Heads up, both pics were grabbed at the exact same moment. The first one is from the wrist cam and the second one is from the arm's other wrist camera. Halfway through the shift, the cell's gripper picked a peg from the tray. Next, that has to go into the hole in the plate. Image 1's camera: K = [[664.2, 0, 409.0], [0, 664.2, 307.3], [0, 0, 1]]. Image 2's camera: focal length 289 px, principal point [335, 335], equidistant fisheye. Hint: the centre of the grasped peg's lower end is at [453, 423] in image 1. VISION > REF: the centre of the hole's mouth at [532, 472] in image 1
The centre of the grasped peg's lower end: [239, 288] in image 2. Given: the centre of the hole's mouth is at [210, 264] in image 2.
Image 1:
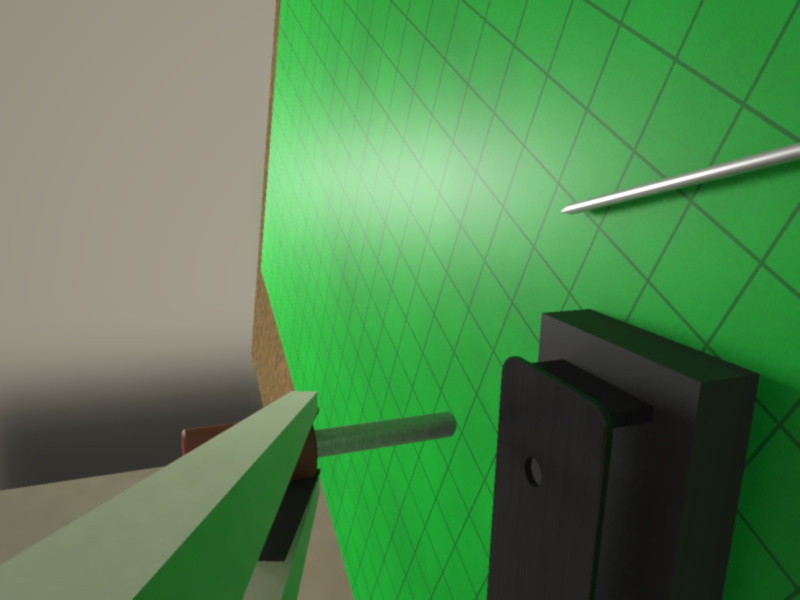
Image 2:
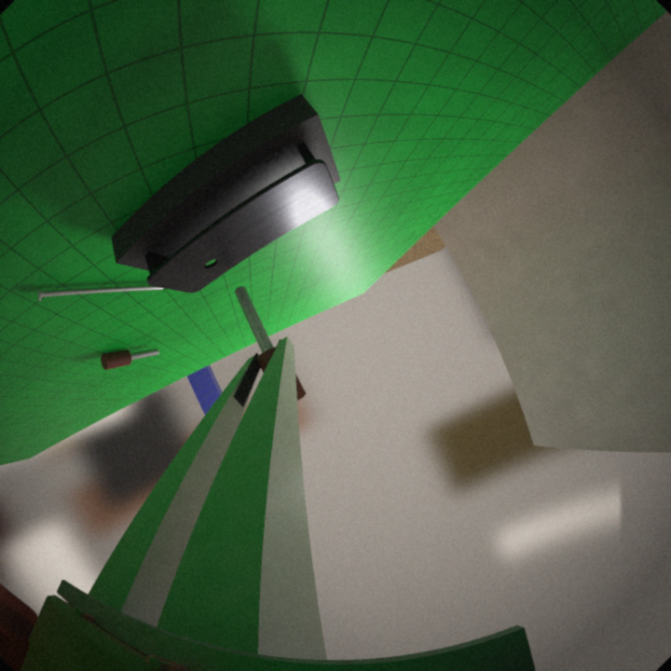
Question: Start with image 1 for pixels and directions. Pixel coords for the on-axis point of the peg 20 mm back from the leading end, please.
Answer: [367, 436]
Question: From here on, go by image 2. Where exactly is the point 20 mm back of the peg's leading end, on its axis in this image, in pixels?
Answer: [256, 326]
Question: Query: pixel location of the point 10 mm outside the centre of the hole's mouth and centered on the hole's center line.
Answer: [219, 285]
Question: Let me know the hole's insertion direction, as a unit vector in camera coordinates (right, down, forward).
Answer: [-0.46, -0.89, 0.06]
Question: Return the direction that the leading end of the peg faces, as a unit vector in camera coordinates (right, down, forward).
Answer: [-0.46, -0.89, 0.06]
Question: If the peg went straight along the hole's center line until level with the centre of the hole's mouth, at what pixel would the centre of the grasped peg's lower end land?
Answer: [233, 275]
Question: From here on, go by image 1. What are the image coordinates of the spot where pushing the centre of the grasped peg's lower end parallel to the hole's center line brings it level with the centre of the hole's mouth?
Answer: [479, 419]
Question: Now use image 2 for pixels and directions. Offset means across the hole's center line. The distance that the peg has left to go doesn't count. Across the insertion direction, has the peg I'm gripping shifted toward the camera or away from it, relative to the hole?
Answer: It has shifted away from the camera.
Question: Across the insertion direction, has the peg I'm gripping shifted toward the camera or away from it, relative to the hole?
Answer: It has shifted away from the camera.
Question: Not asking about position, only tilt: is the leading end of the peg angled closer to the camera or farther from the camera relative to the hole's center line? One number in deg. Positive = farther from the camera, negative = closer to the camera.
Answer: 0
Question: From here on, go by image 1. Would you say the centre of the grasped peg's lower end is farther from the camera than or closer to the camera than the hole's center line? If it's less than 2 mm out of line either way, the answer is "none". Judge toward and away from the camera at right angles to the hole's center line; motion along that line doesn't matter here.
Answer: farther
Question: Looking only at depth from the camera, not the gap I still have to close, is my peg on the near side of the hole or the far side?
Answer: It's on the far side.
